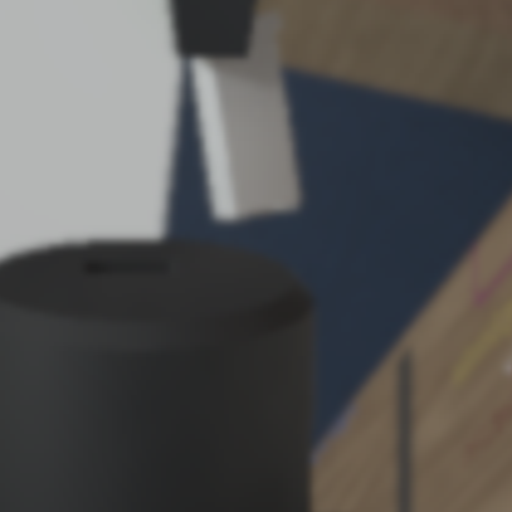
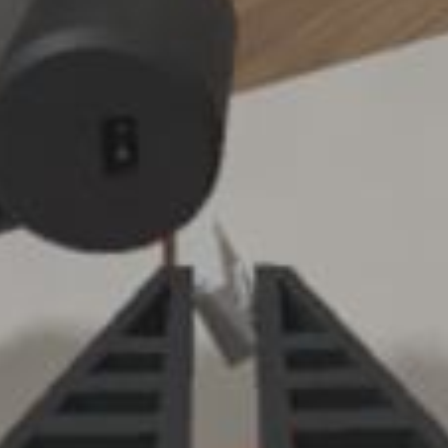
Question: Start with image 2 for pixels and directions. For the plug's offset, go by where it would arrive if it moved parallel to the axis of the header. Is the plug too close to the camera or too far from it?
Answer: Too far
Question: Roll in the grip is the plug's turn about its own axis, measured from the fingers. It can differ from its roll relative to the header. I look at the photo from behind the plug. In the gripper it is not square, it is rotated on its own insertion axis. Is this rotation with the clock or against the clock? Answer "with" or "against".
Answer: against
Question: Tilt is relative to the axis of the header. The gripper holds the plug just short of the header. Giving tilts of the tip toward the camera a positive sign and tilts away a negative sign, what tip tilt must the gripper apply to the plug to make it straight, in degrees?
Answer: +10°
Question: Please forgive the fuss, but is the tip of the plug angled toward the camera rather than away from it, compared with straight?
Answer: No
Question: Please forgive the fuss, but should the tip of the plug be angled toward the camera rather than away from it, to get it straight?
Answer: Yes
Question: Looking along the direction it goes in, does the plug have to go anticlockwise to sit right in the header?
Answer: No
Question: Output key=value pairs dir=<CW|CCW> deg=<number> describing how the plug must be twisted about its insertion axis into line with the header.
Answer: dir=CW deg=28
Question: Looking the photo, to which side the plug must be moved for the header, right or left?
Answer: Left
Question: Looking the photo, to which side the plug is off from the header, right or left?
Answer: Right
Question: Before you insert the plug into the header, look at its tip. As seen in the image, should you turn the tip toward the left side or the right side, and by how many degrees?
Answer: The right side, 6 degrees
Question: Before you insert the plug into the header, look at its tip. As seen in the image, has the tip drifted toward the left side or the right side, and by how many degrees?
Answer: The left side, 6 degrees
